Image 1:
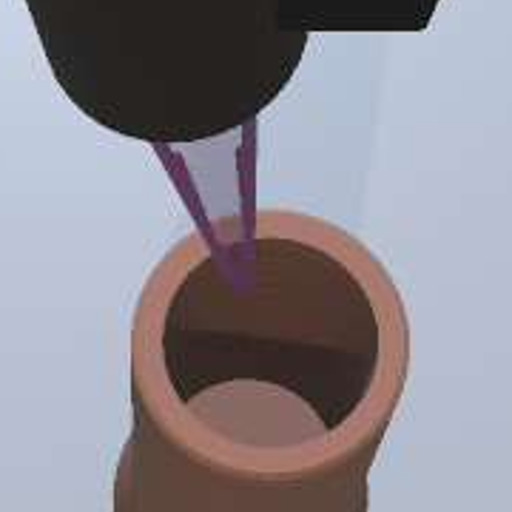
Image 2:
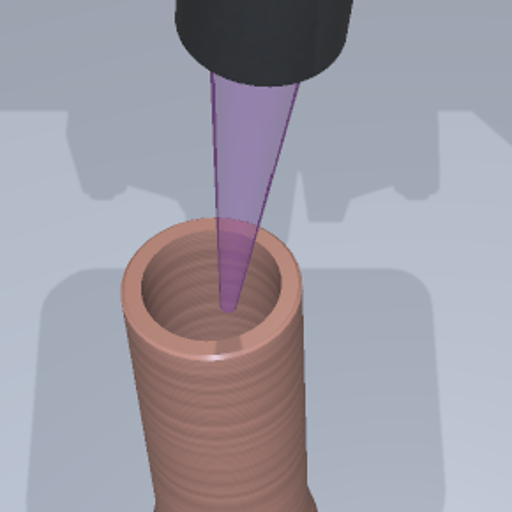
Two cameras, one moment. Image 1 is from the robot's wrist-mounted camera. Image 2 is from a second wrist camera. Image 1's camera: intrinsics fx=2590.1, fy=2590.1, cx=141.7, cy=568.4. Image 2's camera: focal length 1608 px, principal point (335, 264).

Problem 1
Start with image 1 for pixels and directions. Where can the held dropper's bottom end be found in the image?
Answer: (241, 281)
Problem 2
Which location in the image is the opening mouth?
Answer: (270, 342)
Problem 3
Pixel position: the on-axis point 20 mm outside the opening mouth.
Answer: (288, 252)
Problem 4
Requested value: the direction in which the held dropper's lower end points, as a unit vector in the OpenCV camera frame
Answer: [0.12, 0.22, 0.97]
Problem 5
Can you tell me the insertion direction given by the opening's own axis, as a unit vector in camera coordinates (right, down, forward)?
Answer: [0.00, 0.17, 0.99]
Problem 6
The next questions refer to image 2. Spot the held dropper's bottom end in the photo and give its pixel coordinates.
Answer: (228, 305)
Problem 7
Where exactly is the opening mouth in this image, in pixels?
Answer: (211, 284)
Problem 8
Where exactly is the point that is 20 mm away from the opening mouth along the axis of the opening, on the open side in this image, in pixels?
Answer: (197, 145)
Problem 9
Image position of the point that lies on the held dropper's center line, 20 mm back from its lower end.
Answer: (243, 177)
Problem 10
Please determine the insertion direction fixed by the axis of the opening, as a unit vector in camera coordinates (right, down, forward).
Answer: [0.00, 0.62, 0.78]
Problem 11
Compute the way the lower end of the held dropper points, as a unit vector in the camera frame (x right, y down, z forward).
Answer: [-0.12, 0.57, 0.81]
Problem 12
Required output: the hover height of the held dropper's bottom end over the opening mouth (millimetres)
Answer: 1.3
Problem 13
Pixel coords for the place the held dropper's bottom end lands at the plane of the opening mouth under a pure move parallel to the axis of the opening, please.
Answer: (229, 314)
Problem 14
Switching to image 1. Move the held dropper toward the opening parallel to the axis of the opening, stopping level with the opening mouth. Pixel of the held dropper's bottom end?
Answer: (240, 286)
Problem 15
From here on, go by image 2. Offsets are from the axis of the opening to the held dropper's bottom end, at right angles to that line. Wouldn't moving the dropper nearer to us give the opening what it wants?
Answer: No
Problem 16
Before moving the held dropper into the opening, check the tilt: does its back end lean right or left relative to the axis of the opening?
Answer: right
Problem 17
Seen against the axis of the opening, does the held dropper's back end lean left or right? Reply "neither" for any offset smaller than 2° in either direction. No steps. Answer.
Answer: right
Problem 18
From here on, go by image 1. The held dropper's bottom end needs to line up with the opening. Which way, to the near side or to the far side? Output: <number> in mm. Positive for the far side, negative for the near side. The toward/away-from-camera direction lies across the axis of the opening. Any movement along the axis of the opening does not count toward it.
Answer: -3.3
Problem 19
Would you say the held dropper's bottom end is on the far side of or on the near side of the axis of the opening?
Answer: far side
